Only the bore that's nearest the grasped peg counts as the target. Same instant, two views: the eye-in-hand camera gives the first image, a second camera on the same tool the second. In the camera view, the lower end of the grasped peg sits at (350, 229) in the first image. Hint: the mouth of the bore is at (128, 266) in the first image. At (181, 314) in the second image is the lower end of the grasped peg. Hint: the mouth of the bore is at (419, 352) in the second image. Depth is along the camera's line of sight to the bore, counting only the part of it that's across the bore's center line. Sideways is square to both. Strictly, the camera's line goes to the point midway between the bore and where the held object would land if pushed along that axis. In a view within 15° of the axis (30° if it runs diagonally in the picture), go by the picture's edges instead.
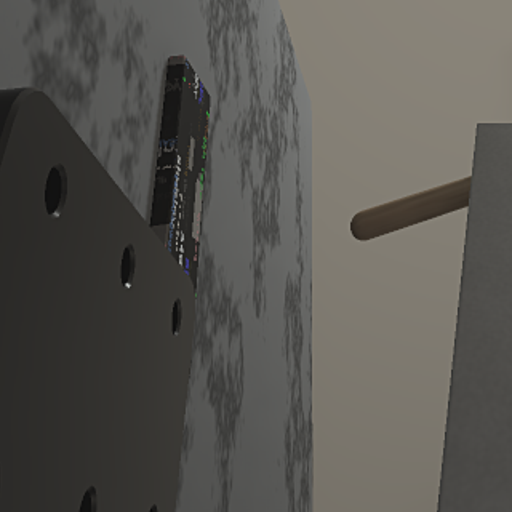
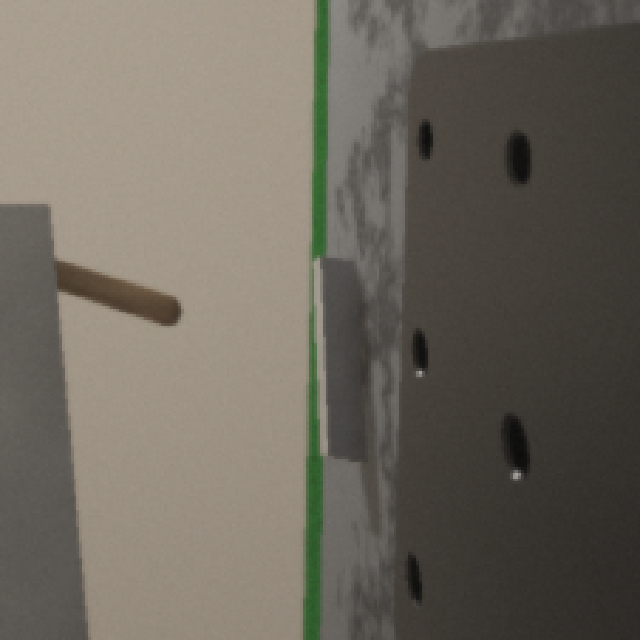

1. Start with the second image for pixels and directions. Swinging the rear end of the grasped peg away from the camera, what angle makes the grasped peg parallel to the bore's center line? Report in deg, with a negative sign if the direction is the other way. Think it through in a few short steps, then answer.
If it were straight, the grasped peg would be seen about 87° from end-on
It's seen about 97° from end-on
Its rear end leans 97 - 87 = 10° away from the camera, so its tip points towards the camera
=> -10

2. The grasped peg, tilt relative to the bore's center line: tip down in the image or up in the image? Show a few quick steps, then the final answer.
Tip at (181, 314)
10 mm back along its center line: (117, 293)
If it were straight, that would be at (114, 304)
The difference has a component of 10.7 px up in the image
At about 6.98 px/mm, that's 10.7 / 6.98 = 1.5 mm
Its rear end leans asin(1.5 / 10) = 9° that way, so its tip points down in the image
=> down

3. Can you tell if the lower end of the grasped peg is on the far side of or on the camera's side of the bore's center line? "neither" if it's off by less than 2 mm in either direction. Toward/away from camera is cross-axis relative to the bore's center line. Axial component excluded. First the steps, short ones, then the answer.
The second image: tip at (181, 314), bore at (419, 352)
The first image: tip at (350, 229), bore at (128, 266)
Let g be the gap along the axis, d the offset away from the second image's camera, and s the offset downward in the second image
s ≈ 0.0 mm
In the second image it looks 31.6 mm out along the axis: 0.96 g + 0.29 d = 31.6
In the first image it looks -0.5 mm across the axis (down is positive): -1.0 d - 0.07 s = -0.5
Solving: g = 32.8 mm, d = 0.5 mm
=> neither
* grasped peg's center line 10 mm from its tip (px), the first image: (411, 210)
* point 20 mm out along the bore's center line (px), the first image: (266, 246)
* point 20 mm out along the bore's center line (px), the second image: (271, 329)
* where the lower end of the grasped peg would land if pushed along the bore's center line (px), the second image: (418, 352)
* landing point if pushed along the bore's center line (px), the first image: (128, 262)

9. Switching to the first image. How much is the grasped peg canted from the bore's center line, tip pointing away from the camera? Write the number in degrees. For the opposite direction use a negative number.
-10

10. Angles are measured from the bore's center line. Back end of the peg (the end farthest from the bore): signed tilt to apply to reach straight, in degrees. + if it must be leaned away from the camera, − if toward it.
-10°
